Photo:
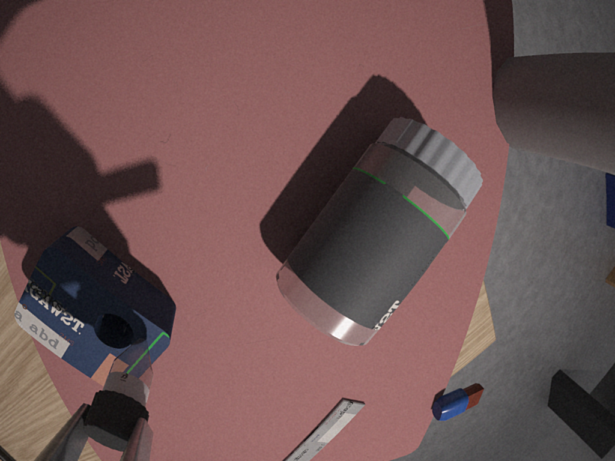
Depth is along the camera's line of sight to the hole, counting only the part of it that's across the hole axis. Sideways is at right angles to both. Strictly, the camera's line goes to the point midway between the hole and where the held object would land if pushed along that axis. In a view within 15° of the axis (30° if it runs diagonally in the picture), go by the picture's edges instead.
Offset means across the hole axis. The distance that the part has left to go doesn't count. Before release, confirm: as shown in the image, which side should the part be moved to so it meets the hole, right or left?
Left

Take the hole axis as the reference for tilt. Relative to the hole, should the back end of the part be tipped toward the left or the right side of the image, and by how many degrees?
Toward the right side, 2 degrees

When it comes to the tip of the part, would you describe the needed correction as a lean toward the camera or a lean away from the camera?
Away
